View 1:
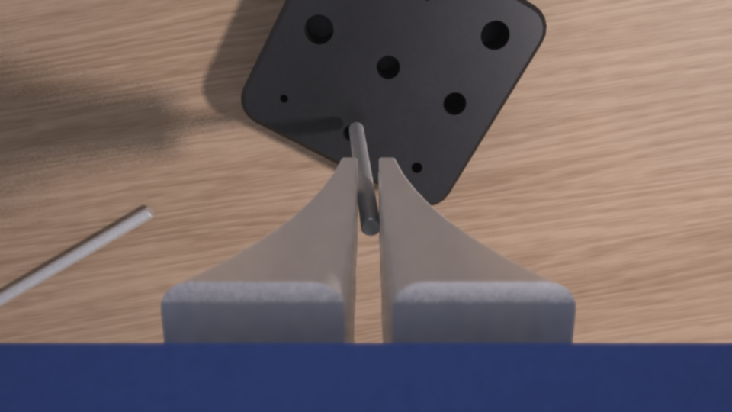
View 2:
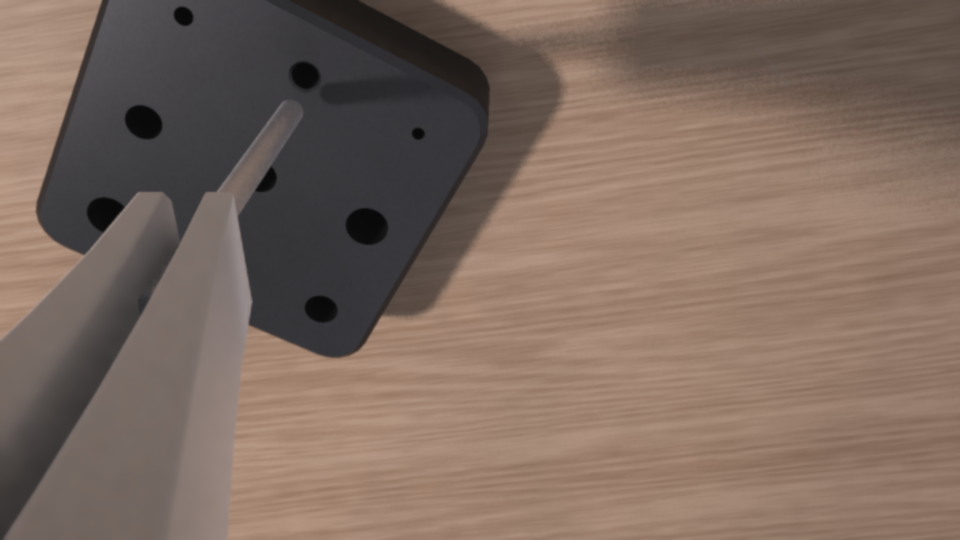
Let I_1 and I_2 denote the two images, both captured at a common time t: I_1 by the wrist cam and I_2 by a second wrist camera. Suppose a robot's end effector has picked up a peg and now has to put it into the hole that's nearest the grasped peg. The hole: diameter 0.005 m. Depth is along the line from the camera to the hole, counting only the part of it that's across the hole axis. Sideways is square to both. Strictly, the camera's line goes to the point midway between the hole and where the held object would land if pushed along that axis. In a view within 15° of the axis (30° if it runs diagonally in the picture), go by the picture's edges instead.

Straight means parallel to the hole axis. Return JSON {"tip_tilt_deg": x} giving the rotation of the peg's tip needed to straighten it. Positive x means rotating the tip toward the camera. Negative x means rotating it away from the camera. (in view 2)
{"tip_tilt_deg": 2}
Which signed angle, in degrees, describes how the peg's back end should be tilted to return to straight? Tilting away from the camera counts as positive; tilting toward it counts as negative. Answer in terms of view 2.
+2°
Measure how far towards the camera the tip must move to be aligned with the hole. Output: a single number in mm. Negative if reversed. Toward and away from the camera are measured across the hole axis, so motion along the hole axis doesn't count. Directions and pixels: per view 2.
3.7
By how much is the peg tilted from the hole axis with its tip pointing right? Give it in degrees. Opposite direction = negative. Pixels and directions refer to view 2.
4
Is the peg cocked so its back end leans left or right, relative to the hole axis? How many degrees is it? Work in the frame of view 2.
4° left
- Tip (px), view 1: x=356, y=128
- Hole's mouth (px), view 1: x=351, y=133
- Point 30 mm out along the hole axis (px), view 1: x=351, y=163
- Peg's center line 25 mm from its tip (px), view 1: x=360, y=158
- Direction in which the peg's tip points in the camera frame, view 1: [-0.06, -0.41, 0.91]
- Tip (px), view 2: x=291, y=110
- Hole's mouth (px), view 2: x=304, y=76
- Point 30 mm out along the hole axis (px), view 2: x=269, y=148
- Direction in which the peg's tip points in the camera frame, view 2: [0.06, -0.49, 0.87]
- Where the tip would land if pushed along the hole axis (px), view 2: x=299, y=95
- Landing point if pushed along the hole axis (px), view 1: x=356, y=122
